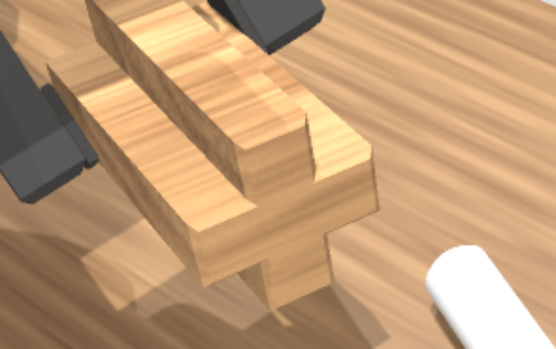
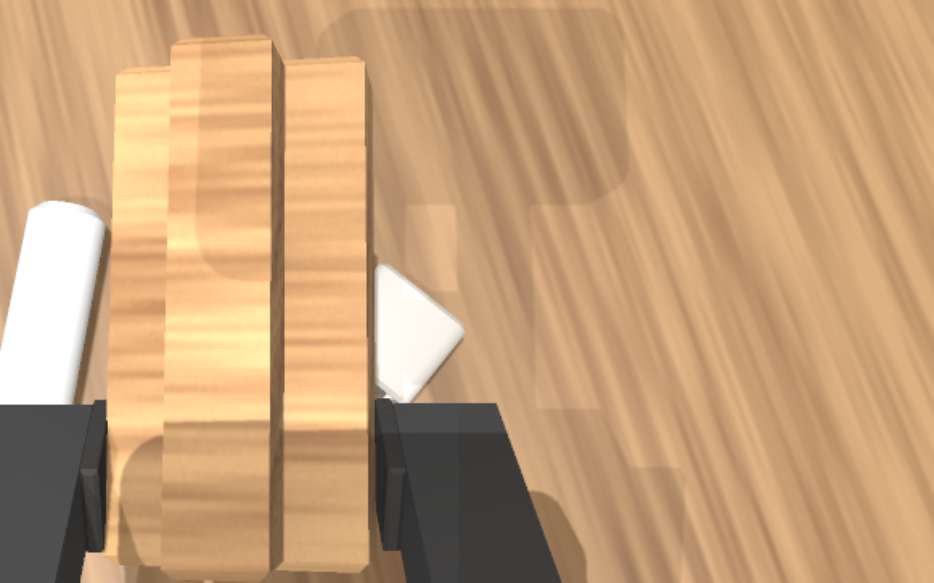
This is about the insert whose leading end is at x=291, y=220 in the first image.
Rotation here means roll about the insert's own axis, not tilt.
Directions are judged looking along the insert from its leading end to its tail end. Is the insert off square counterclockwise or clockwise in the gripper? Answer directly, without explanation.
clockwise
